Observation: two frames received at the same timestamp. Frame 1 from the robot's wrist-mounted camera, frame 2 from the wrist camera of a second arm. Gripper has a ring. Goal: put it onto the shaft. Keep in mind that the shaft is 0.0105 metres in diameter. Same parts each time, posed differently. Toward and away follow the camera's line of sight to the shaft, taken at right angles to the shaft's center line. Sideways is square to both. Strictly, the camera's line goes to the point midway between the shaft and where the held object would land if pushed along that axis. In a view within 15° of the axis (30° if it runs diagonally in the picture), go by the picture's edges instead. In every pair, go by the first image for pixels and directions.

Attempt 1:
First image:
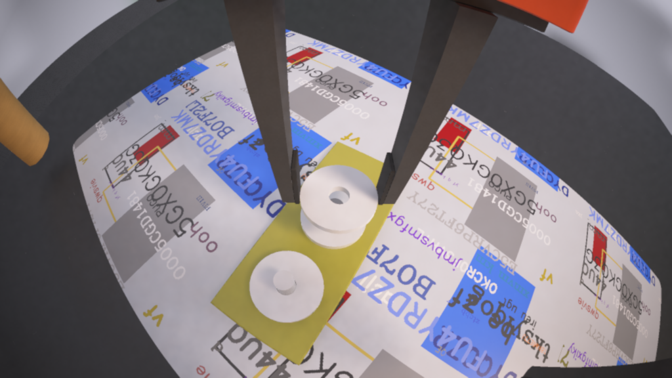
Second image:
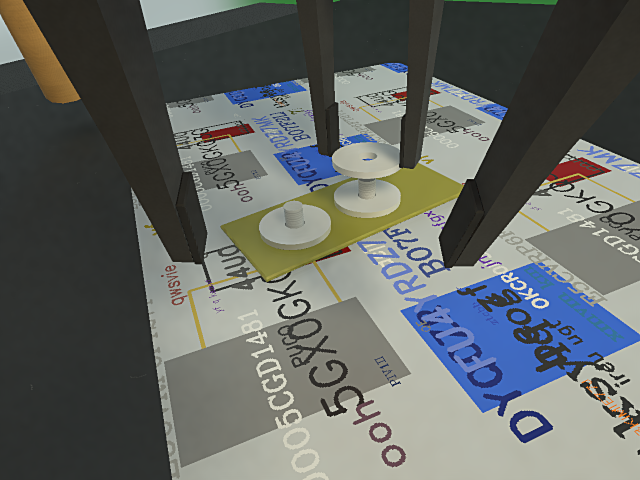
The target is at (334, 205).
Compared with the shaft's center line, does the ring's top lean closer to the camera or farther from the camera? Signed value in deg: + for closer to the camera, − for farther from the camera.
-1
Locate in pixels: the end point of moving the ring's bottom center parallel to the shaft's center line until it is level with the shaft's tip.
(337, 209)
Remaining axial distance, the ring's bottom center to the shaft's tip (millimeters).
11.3 mm

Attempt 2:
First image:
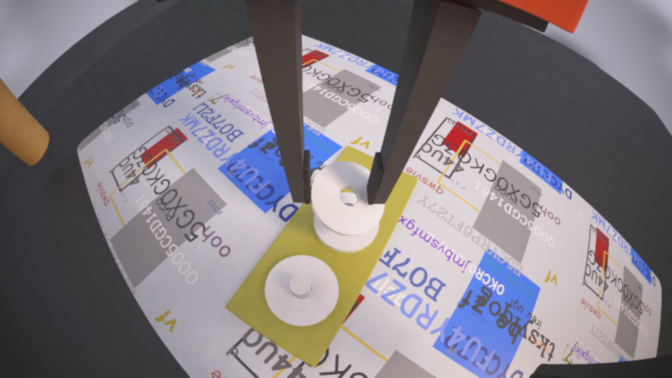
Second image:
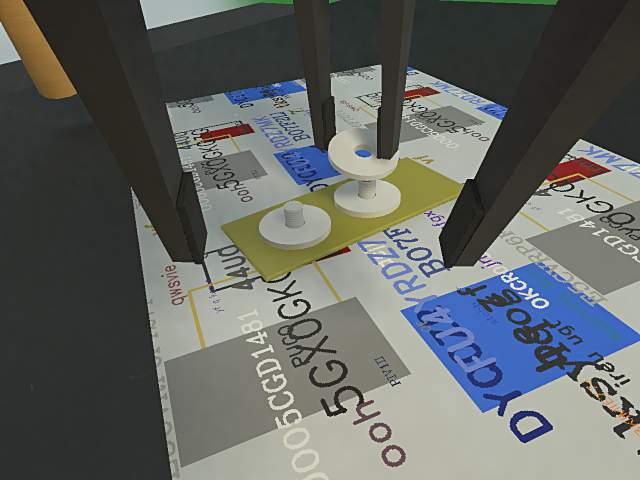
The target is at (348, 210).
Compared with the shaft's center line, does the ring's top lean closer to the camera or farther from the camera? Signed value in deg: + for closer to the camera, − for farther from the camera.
9
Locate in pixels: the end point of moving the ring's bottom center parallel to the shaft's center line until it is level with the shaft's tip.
(344, 211)
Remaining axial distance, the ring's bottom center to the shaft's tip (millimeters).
14.0 mm

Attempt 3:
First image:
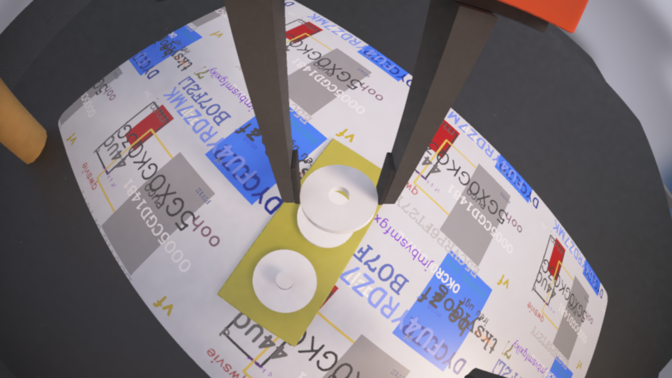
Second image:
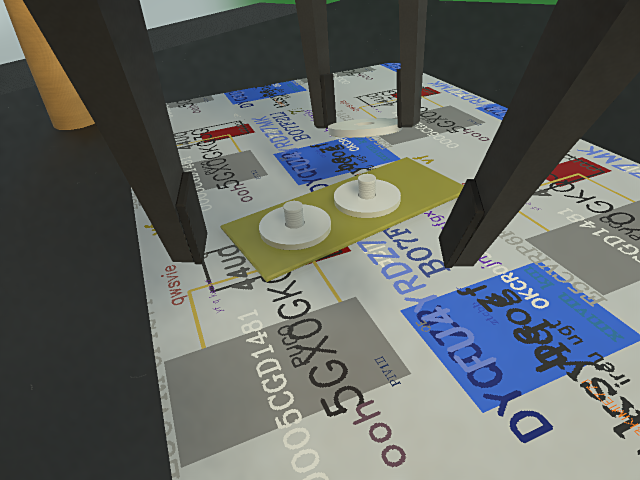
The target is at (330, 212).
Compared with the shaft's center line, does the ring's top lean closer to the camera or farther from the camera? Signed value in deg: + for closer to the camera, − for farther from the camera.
-7
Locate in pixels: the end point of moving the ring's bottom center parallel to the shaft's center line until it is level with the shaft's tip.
(329, 215)
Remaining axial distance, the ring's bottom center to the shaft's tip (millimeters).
30.1 mm

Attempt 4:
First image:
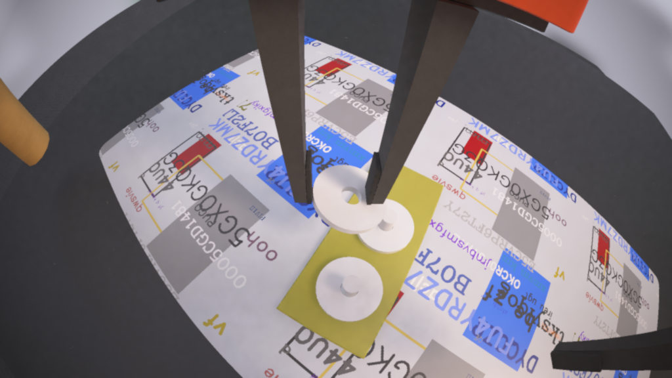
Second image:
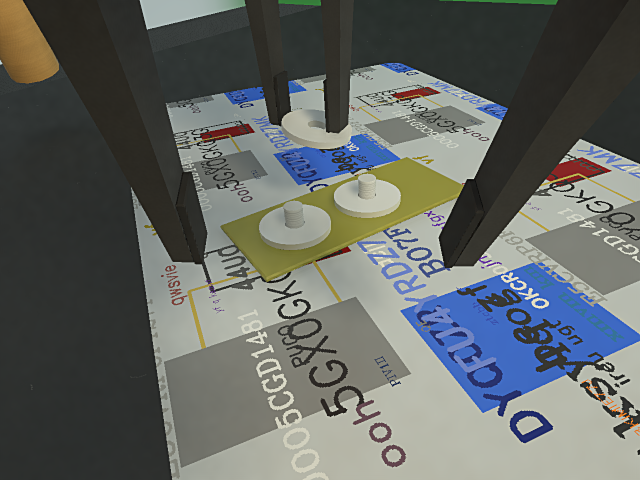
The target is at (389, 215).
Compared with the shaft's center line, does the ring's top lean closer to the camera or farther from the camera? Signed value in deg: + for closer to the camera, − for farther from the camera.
-5
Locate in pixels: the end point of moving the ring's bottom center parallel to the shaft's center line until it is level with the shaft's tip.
(344, 222)
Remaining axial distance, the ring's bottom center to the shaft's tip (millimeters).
27.4 mm

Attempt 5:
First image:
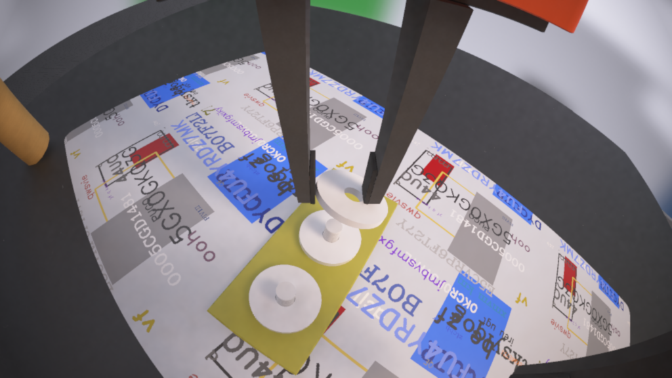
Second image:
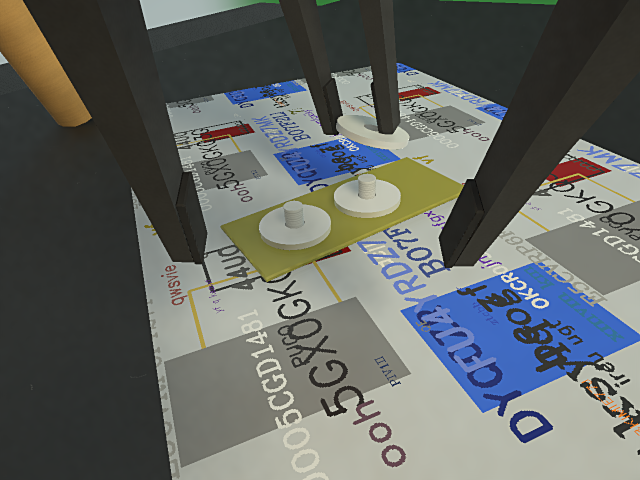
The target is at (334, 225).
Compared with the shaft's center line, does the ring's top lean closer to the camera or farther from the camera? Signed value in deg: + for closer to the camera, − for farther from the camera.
-13
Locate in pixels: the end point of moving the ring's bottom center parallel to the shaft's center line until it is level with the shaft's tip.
(339, 228)
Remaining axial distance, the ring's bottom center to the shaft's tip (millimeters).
28.2 mm
